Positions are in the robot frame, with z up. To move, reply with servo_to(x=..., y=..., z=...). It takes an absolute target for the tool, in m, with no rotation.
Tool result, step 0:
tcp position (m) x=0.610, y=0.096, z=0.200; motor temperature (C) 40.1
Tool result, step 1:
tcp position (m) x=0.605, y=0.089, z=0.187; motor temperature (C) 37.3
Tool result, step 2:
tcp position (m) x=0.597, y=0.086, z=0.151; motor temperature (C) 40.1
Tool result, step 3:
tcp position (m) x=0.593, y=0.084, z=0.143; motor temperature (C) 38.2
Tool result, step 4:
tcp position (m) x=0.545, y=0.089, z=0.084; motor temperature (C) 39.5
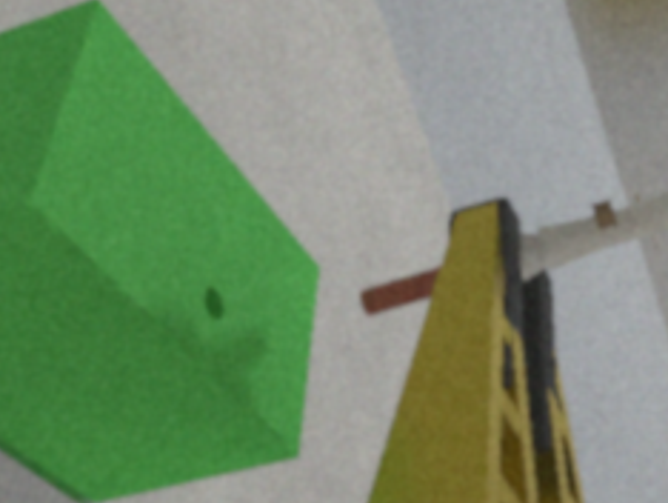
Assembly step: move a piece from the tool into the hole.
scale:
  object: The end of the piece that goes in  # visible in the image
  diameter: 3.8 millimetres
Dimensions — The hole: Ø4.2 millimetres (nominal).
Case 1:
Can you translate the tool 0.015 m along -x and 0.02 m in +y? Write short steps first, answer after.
Now at x=0.545, y=0.089, z=0.084
Move by x=-0.015, y=0.020, z=0.000
x: 0.545 - 0.015 = 0.530
y: 0.089 + 0.020 = 0.109
z: 0.084 + 0.000 = 0.084
So: servo_to(x=0.530, y=0.109, z=0.084)
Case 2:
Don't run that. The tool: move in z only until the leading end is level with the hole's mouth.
servo_to(x=0.545, y=0.089, z=0.073)
